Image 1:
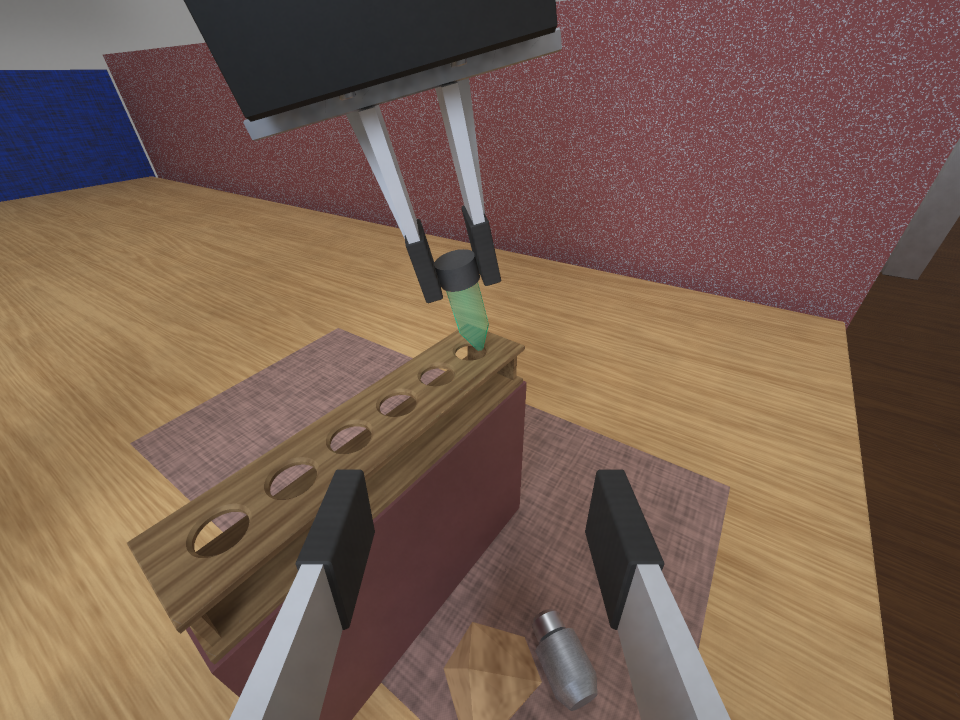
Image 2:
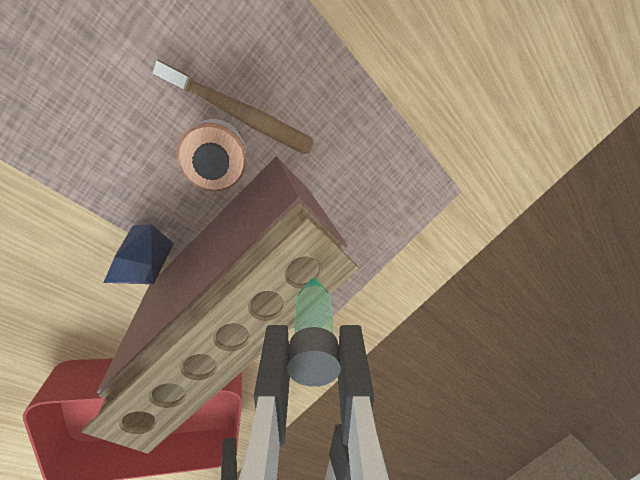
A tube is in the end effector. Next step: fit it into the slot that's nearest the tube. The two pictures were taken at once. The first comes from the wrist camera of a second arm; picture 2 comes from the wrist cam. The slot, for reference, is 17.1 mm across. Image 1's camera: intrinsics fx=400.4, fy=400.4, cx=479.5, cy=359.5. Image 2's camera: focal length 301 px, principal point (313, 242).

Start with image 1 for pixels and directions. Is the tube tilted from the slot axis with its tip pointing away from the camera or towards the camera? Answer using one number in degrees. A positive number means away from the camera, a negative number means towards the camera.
4

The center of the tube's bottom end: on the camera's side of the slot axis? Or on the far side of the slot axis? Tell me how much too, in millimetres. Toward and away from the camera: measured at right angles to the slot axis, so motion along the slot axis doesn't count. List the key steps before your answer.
Image 1: tip at (479, 348), slot at (470, 349)
Image 2: tip at (313, 280), slot at (303, 272)
Let g be the gap along the axis, d the offset away from image 1's camera, and s the offset to the right in image 1
s ≈ 5.0 mm
In image 1 it looks 0.6 mm out along the axis: 0.83 g + 0.56 d - 0.01 s = 0.6
In image 2 it looks 5.7 mm out along the axis: 0.55 g - 0.77 d + 0.33 s = 5.7
Solving: g = 2.9 mm, d = -3.2 mm
Answer: 3.2 mm to the camera's side

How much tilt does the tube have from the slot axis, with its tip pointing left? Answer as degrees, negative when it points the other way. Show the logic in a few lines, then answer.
Tip at (479, 348)
50 mm back along its center line: (455, 263)
If it were straight, that would be at (477, 257)
The difference has a component of 21.9 px left
At about 2.2 px/mm, that's 21.9 / 2.2 = 10.0 mm
Its back end leans asin(10.0 / 50) = 12° that way, so its tip points right
Answer: -12

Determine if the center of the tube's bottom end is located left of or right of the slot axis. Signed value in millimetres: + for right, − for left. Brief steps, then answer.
Tip at (479, 348), slot at (470, 349)
Gap along the axis ≈ 2.9 mm
Pushed straight in, it lands at (480, 352)
Its miss has a component of 9.2 px right
Scale that way ≈ 1.86 px/mm
Offset = 9.2 / 1.86 = 4.9 mm
Answer: 4.9
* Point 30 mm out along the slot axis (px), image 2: (316, 309)
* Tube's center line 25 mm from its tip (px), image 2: (313, 315)
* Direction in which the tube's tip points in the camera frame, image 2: [0.00, -0.48, 0.87]
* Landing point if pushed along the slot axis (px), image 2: (312, 277)

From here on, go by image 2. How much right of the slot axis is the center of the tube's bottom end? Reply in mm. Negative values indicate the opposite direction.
3.2

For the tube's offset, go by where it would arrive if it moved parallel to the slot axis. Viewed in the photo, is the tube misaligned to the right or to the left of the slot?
Right
